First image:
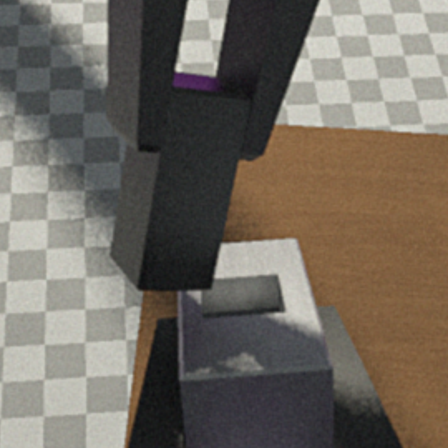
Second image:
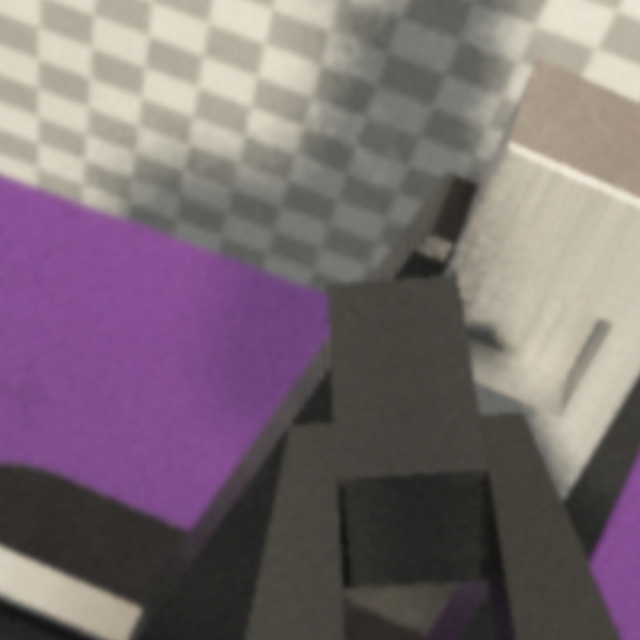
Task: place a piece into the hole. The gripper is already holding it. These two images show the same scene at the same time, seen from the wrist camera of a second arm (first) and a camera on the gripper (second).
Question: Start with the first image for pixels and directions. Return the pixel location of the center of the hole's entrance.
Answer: (241, 295)

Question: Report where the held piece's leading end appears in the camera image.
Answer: (159, 276)

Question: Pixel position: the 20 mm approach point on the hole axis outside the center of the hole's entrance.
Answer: (236, 195)

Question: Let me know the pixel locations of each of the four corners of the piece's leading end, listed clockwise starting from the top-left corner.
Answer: (113, 261), (178, 262), (205, 291), (138, 291)

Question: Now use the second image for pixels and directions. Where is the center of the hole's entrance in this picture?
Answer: (525, 345)

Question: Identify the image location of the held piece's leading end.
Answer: (393, 329)

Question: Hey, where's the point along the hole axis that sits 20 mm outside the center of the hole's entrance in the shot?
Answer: (495, 451)

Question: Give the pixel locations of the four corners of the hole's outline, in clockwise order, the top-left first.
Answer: (490, 270), (613, 324), (559, 417), (442, 366)

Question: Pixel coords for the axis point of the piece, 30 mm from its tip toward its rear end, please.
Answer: (410, 500)

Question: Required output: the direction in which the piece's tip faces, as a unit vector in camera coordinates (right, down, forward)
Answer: [-0.03, -0.64, 0.77]

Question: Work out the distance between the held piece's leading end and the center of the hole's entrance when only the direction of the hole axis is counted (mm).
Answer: 5.9 mm

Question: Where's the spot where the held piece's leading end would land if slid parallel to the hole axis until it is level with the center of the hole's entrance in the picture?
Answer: (404, 301)

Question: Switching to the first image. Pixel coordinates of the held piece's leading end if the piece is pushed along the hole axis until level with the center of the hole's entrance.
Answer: (162, 304)

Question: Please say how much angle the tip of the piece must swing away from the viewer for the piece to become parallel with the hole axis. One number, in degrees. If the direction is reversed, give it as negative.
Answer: 6

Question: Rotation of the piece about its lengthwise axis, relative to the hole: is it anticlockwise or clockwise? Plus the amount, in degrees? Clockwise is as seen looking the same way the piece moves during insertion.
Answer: anticlockwise, 22°

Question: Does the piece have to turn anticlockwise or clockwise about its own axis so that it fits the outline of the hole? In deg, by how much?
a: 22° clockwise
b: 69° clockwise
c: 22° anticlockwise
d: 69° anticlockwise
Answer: a

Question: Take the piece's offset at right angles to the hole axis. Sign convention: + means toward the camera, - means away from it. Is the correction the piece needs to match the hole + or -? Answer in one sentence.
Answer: The correction is -.

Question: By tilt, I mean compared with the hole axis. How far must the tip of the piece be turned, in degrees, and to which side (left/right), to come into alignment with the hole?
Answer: 15 degrees, right

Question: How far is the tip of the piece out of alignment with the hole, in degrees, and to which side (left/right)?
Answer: 15 degrees, left

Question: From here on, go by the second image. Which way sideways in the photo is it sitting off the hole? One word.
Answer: left
